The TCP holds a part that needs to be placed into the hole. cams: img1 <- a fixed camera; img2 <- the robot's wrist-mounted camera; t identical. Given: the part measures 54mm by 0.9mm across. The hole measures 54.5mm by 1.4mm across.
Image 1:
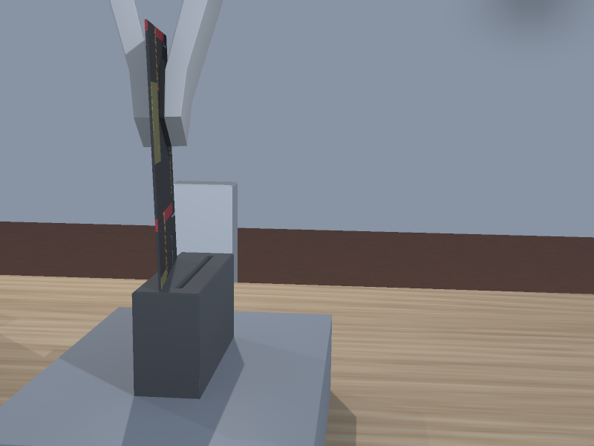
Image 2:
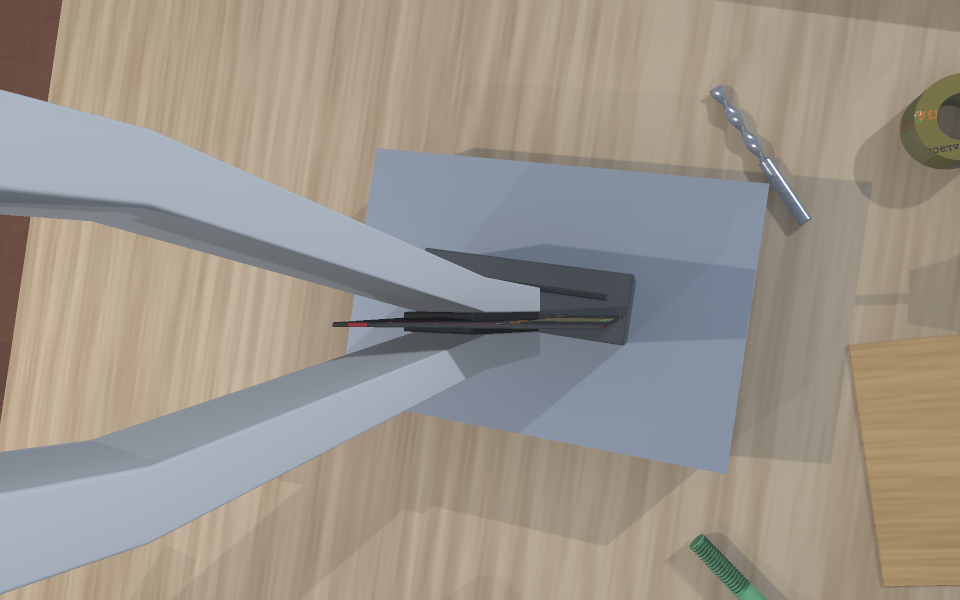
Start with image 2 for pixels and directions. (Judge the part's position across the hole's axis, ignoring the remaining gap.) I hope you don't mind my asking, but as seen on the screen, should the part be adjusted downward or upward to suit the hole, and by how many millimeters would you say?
Upward, 9.4 mm
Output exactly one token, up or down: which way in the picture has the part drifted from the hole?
down
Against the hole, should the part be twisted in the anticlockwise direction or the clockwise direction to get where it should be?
clockwise
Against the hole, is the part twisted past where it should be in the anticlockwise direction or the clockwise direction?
anticlockwise
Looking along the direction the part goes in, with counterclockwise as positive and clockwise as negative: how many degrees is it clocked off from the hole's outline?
8.1°
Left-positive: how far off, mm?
-5.1 mm
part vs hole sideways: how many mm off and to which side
5.1 mm, right
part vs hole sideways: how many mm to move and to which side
5.1 mm, left
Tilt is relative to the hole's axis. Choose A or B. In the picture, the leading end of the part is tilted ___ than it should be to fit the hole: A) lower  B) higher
B
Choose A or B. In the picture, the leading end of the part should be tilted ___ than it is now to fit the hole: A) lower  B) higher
A
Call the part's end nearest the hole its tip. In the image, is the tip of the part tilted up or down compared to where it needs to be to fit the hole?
up
